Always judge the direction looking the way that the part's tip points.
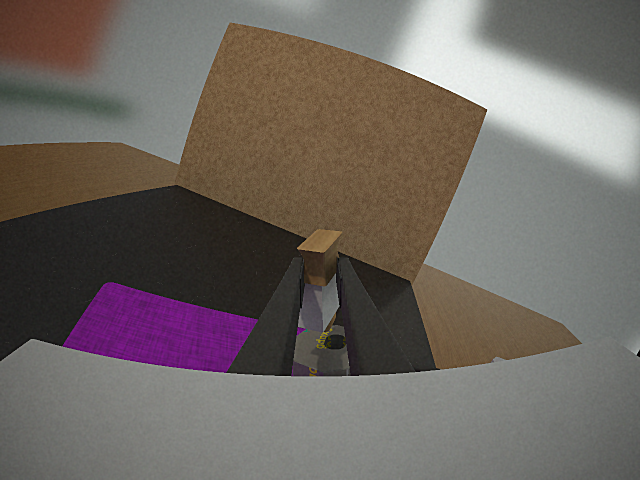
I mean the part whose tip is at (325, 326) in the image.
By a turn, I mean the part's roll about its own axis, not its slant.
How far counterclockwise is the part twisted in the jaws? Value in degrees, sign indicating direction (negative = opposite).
-22
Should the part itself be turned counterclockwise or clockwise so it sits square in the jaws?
Counterclockwise
